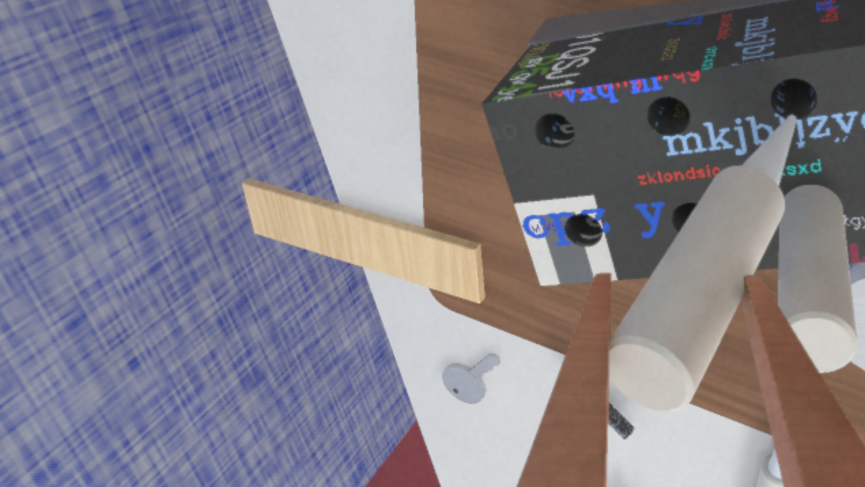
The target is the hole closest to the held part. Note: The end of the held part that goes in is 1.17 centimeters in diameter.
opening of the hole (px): (793, 99)
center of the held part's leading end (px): (792, 119)
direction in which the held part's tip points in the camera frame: [0.46, -0.49, 0.74]
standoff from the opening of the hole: 0.72 cm
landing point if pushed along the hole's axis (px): (792, 107)
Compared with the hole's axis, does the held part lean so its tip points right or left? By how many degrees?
right, 15°
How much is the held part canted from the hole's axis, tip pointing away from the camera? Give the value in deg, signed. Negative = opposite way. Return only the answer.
-4
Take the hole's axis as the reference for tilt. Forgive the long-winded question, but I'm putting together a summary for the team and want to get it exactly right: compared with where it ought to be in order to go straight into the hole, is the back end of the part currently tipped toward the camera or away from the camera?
Away
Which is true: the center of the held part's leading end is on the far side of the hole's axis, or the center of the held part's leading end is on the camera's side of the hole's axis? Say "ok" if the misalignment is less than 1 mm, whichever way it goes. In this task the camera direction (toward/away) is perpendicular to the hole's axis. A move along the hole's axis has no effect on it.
far side
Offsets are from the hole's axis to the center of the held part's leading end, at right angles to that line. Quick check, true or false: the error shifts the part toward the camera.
False
